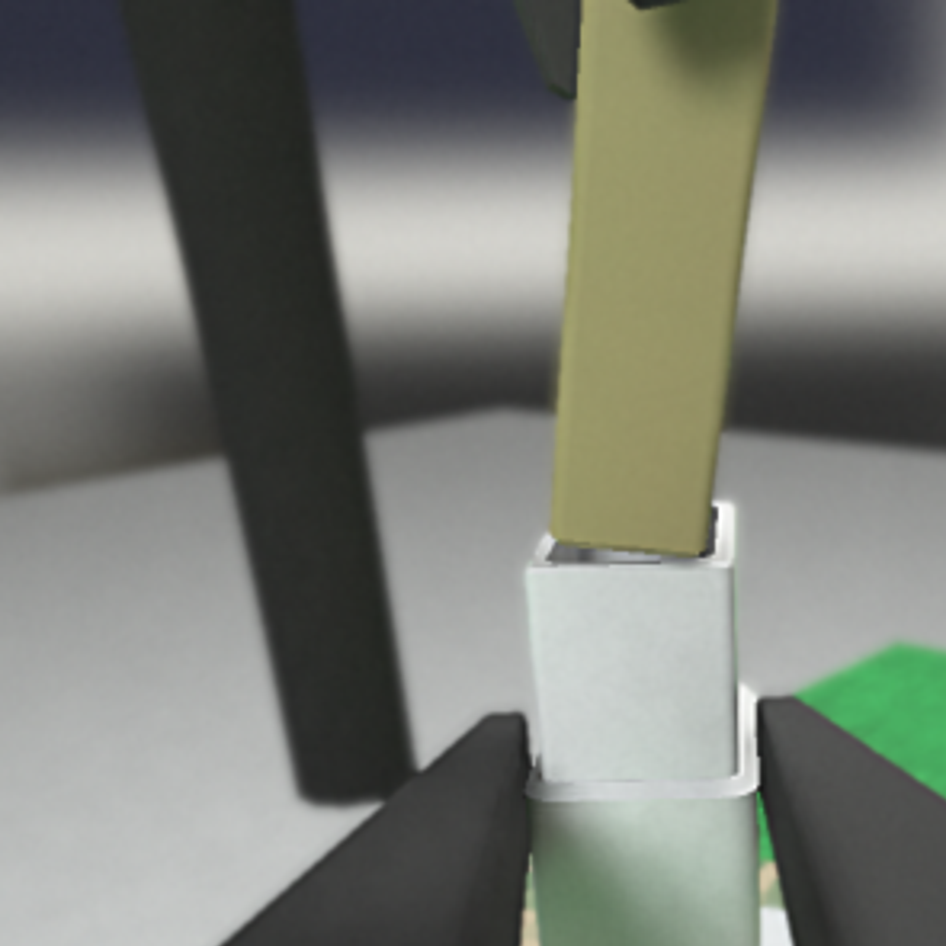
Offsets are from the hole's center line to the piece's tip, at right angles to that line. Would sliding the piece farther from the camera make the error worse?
No
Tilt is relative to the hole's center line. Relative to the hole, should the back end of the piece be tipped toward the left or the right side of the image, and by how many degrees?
Toward the left side, 8.3 degrees
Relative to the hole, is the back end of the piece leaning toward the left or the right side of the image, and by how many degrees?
Toward the right side, 8.3 degrees
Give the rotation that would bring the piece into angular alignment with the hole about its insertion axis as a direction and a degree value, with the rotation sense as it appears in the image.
clockwise 3.4 deg
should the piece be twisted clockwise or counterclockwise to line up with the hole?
clockwise
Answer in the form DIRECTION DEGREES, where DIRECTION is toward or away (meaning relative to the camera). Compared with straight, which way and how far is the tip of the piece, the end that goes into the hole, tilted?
away 11.5
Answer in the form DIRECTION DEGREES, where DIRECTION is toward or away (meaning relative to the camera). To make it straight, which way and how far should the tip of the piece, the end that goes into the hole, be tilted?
toward 11.5
